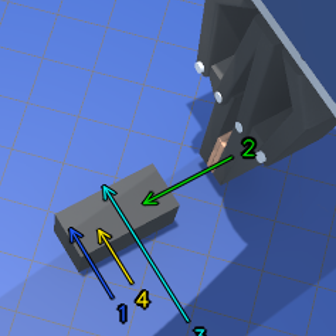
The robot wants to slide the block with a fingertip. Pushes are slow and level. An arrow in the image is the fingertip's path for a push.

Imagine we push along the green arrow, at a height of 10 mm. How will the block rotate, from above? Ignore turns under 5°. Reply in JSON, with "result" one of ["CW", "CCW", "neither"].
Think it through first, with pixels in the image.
The push goes from (231, 157) to (144, 203).
In the image, it goes mostly left.
The center of mass is at (115, 218).
The push's line passes through the center of mass.
Pushing left, through the center of mass, slides it with almost no turn.
Answer: {"result": "neither"}
